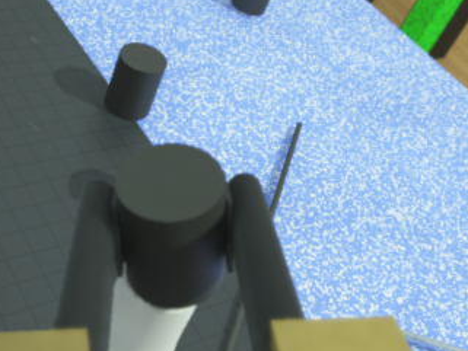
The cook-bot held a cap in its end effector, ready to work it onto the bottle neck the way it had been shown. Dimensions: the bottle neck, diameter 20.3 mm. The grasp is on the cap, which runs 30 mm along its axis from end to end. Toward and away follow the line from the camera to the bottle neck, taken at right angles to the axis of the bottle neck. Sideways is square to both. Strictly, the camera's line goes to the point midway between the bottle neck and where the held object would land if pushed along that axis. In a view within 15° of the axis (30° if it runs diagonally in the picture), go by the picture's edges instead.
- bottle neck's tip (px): (163, 276)
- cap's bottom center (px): (175, 268)
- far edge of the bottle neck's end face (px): (176, 250)
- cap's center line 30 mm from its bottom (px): (170, 181)
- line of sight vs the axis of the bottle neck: 41.5°
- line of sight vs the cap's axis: 37.7°
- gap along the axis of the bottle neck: 4.0 mm
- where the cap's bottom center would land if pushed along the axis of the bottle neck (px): (170, 278)
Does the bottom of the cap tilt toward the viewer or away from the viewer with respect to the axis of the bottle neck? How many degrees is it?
away, 8.5°
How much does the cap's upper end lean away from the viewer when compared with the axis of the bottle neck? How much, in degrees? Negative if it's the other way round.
-8.5
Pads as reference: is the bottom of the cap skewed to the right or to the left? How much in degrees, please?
0.0°
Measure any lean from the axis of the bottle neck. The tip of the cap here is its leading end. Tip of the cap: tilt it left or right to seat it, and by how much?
Left by 17.8°
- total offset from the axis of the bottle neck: 1.6 mm
